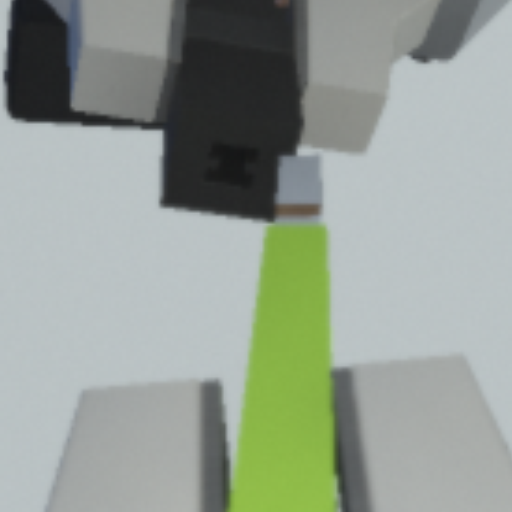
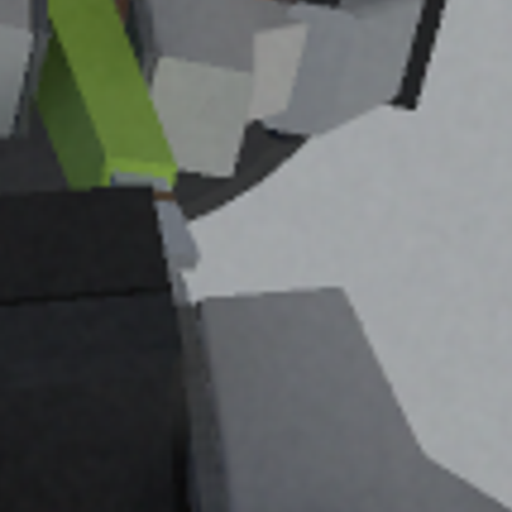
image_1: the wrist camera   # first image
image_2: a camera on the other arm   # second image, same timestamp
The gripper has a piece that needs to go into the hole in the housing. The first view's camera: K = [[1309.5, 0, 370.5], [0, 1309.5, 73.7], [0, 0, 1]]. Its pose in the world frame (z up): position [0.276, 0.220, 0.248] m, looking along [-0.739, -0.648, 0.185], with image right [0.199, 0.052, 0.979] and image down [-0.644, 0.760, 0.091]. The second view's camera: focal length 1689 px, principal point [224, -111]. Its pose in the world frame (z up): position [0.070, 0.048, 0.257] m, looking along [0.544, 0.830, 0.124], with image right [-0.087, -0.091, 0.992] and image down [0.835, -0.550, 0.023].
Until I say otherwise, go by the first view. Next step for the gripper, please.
Swing the piece's rear end 5 deg to the right, pivoting on its tip. Twist it 16 deg clockwise, as seen from its rear end. Move the piece 8 mm to the left. Then guide it straight in.
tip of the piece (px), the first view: [301, 171]
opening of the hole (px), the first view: [231, 166]
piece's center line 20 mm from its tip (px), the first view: [296, 284]
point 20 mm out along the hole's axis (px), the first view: [235, 281]
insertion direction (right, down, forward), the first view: [-0.11, -0.49, 0.86]
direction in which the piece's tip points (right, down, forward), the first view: [-0.02, -0.48, 0.88]
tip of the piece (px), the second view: [165, 279]
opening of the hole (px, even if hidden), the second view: [63, 276]
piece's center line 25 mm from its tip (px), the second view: [114, 152]
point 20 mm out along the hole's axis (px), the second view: [56, 167]
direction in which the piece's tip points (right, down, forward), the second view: [0.21, 0.22, -0.95]
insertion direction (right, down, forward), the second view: [0.12, 0.23, -0.97]
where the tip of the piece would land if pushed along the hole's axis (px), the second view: [166, 289]
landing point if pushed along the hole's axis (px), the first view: [300, 163]
